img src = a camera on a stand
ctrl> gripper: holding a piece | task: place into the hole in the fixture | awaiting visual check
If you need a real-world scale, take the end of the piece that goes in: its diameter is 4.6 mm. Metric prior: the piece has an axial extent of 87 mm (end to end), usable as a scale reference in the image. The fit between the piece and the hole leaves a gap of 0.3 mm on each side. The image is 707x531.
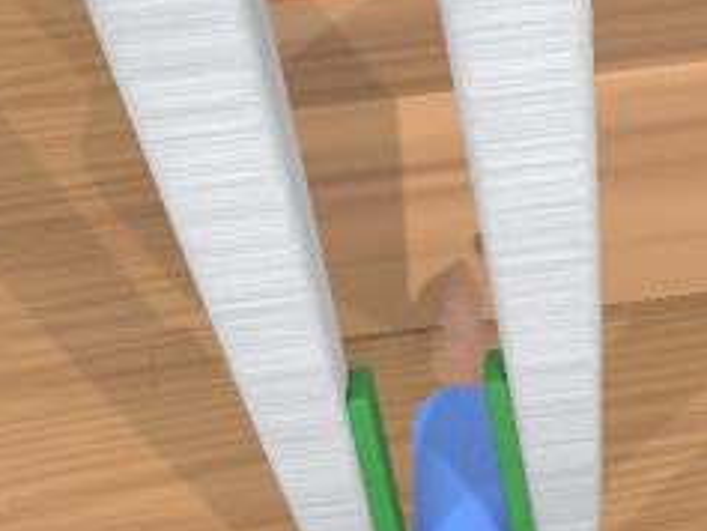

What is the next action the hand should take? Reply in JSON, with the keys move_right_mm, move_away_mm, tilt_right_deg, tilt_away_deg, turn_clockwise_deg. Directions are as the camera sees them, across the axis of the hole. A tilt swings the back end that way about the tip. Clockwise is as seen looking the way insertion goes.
{"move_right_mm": 4.0, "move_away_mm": -2.4, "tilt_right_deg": 0, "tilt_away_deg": -1, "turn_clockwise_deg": 0}
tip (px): (462, 261)
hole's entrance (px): (493, 244)
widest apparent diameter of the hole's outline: 42 px
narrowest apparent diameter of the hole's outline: 34 px
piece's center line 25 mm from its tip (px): (463, 381)
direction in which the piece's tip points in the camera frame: [-0.13, -0.57, 0.81]
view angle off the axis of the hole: 34.3°
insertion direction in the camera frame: [-0.13, -0.56, 0.82]
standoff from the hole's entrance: 0.2 mm
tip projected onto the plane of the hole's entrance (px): (462, 260)
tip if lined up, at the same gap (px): (493, 244)
